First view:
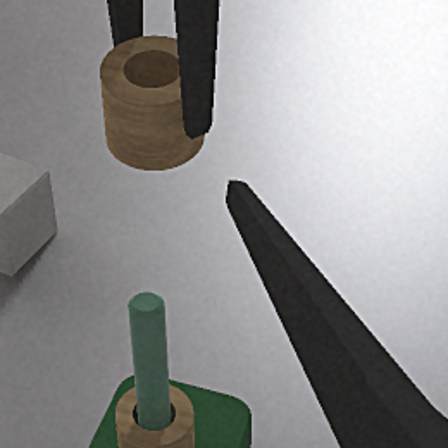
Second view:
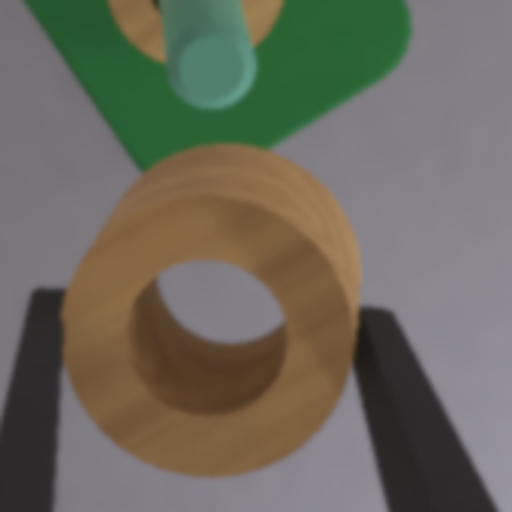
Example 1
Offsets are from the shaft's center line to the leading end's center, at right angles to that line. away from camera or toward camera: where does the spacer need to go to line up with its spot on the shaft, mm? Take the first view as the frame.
toward camera, 2.0 mm
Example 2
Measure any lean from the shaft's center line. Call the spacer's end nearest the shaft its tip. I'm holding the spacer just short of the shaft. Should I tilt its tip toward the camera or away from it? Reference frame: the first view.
Toward the camera.
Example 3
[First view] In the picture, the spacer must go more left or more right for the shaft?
More left
